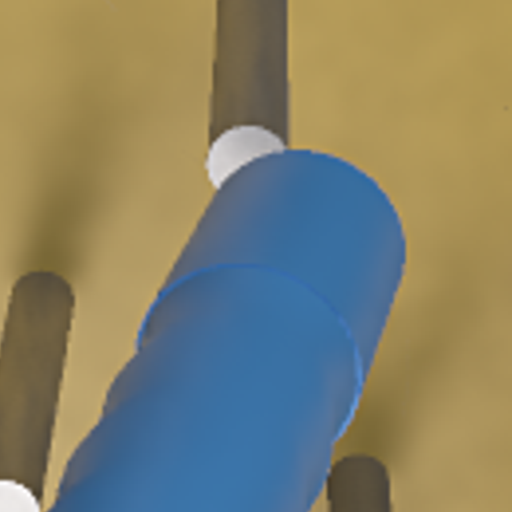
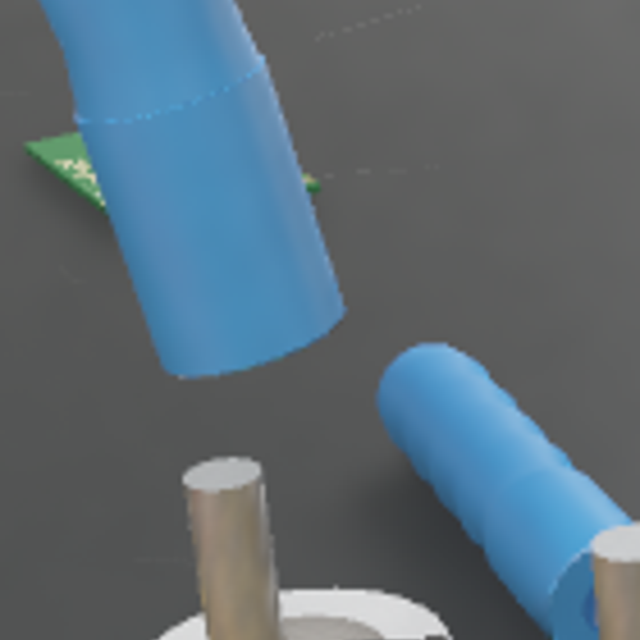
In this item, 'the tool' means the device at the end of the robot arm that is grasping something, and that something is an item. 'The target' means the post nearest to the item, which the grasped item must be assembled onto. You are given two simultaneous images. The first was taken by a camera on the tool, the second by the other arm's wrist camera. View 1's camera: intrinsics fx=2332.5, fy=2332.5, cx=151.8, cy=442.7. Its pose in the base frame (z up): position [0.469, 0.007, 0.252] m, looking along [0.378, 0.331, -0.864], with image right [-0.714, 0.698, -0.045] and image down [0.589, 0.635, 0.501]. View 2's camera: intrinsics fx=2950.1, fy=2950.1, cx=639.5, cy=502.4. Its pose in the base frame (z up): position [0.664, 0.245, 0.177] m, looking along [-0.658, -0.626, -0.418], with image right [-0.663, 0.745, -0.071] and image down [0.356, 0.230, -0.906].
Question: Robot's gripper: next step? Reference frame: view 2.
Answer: Tilt the item's tail end 10.4° to the right and 3.4° nearer to the camera, pivoting on its leading end. Move the item 4.2 mm to the left and 1.7 mm further from the camera. Then guide it straight on.
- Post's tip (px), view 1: (248, 164)
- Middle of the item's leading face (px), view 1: (303, 246)
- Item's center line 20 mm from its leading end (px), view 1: (253, 356)
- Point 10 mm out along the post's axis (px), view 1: (247, 216)
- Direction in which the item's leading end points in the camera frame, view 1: [0.23, -0.45, 0.86]
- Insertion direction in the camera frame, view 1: [0.05, -0.50, 0.86]
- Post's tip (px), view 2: (222, 474)
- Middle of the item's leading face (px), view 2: (254, 338)
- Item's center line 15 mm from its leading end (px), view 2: (197, 170)
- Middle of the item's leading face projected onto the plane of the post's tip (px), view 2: (272, 475)
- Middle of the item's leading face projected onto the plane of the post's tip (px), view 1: (301, 180)

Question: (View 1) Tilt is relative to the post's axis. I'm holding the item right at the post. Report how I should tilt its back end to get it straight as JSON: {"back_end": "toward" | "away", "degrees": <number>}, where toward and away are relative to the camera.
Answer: {"back_end": "away", "degrees": 2.5}

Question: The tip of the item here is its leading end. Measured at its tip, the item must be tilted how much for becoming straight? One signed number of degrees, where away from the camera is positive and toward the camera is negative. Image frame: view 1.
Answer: -2.5°
